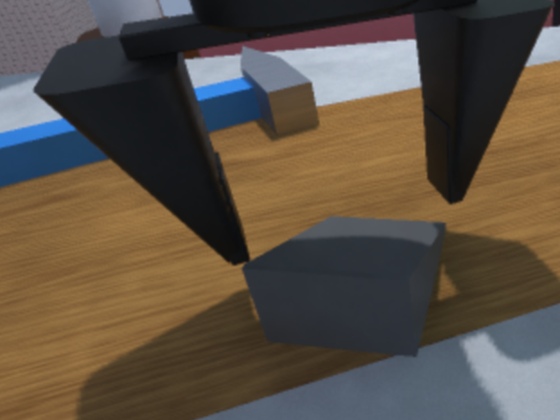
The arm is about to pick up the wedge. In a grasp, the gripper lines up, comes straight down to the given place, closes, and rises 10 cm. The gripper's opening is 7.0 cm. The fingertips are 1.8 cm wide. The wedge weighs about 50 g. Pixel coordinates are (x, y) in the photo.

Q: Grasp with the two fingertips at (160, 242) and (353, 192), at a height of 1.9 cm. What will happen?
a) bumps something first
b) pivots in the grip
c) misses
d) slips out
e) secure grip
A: c
